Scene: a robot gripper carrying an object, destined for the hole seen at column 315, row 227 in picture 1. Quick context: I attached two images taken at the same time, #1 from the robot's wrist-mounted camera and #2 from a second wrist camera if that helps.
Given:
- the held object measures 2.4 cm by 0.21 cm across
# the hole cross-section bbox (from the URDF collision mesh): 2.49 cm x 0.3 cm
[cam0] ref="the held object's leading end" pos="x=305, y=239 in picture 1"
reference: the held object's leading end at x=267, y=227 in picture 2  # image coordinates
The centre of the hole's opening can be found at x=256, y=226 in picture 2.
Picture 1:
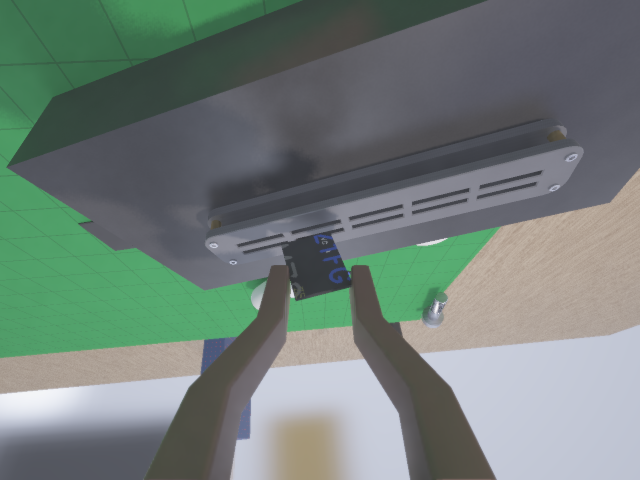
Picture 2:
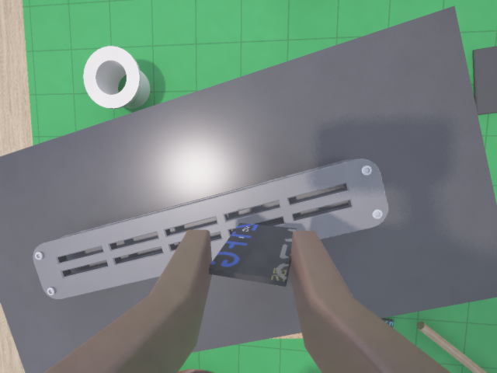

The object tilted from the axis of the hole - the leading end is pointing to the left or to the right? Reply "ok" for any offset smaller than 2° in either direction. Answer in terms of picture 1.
left
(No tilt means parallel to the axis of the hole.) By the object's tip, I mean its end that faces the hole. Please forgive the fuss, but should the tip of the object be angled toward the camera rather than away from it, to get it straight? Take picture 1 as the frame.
Yes
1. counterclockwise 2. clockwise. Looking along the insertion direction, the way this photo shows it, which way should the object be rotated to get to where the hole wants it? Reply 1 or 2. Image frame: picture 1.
1
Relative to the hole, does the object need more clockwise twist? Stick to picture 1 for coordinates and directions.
No.
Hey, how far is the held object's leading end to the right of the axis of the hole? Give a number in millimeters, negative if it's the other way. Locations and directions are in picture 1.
-5.0
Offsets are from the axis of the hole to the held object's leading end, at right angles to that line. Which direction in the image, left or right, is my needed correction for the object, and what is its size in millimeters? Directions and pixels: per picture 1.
Right, 5.0 mm
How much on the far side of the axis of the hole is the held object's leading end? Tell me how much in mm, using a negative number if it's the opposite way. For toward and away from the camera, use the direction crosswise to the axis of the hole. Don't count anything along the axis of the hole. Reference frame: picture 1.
1.2
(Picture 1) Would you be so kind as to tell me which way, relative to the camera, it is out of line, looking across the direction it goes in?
Away from the camera
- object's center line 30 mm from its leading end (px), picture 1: x=323, y=288
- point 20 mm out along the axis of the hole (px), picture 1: x=319, y=264
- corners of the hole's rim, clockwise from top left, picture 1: x=290, y=231, x=339, y=219, x=341, y=223, x=292, y=235
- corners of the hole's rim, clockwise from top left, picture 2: x=228, y=230, x=282, y=217, x=284, y=223, x=230, y=236
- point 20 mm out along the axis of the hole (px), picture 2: x=252, y=241
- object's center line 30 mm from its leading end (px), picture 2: x=246, y=273
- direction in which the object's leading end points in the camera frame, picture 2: [0.28, -0.30, 0.91]
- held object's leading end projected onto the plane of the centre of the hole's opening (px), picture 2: x=267, y=224
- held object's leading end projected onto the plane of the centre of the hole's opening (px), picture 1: x=305, y=230
